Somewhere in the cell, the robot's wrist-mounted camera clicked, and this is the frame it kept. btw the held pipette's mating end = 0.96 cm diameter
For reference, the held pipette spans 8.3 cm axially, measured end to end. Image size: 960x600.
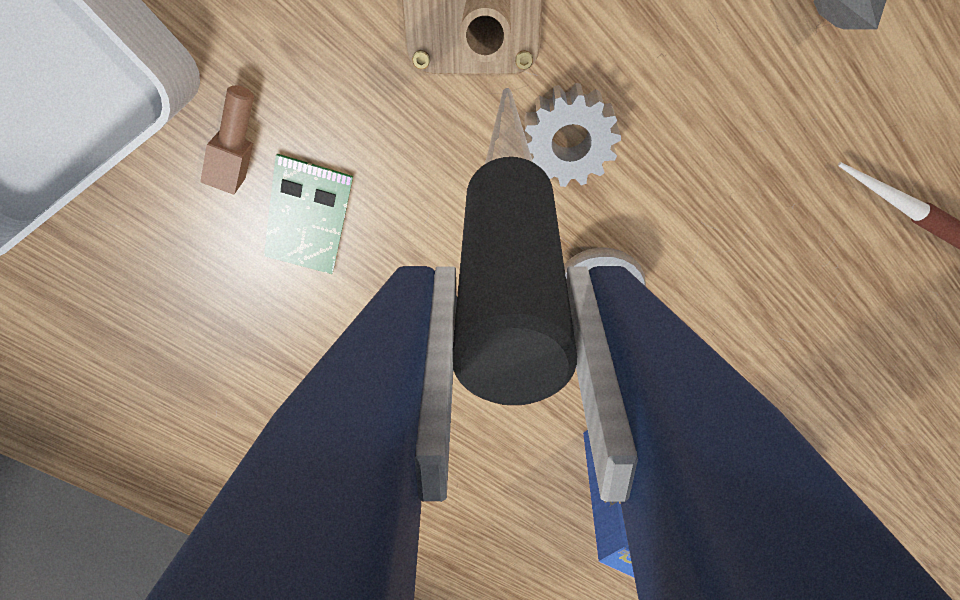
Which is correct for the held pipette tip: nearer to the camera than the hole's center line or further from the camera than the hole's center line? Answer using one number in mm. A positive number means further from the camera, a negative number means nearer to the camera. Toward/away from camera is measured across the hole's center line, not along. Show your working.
Tip at [506, 92], hole at [485, 35]
Gap along the axis ≈ 41.8 mm
Pushed straight in, it lands at [507, 35]
Its miss has a component of 1.8 px nearer to the camera
Scale that way ≈ 3.97 px/mm
Offset = 1.8 / 3.97 = 0.5 mm
Answer: -0.5

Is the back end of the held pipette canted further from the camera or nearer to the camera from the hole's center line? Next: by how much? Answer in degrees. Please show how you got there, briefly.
If it were straight, the held pipette would be seen about 20° from end-on
It's seen about 19° from end-on
Its back end leans 20 - 19 = 1° nearer to the camera, so its tip points further from the camera
Answer: Nearer, 1°

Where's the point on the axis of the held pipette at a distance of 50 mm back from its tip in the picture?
[510, 211]

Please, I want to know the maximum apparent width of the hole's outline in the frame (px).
40 px

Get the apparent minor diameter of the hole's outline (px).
38 px

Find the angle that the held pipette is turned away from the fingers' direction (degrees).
3°

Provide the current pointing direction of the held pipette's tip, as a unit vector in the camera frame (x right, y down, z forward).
[0.03, -0.62, 0.79]

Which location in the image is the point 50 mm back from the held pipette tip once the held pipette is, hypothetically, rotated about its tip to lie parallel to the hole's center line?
[506, 215]
